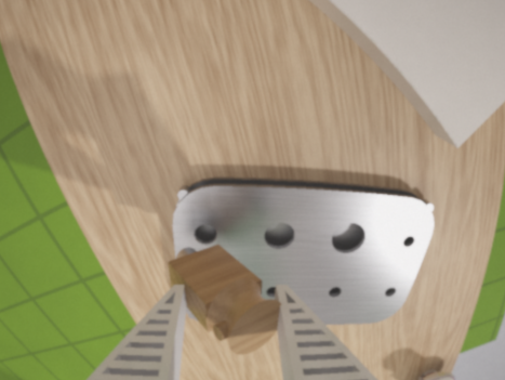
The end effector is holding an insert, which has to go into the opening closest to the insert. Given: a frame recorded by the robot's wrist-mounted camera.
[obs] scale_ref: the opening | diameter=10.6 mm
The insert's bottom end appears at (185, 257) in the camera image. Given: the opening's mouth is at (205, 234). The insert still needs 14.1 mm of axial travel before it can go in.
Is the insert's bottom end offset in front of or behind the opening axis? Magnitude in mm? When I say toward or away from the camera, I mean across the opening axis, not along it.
4.4 mm behind

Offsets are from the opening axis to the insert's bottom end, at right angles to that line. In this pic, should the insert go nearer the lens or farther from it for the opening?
Nearer

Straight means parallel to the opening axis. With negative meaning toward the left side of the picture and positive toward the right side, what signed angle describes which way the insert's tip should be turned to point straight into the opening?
+33°

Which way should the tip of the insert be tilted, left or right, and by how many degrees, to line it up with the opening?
Right, 33 degrees

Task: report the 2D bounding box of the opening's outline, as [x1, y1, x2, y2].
[194, 225, 216, 244]

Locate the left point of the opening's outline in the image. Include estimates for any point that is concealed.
(194, 233)

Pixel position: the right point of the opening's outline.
(216, 236)

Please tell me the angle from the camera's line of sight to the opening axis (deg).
31

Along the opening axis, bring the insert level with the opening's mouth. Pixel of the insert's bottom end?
(189, 240)

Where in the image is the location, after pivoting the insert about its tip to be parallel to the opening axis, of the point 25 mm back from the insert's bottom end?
(179, 294)
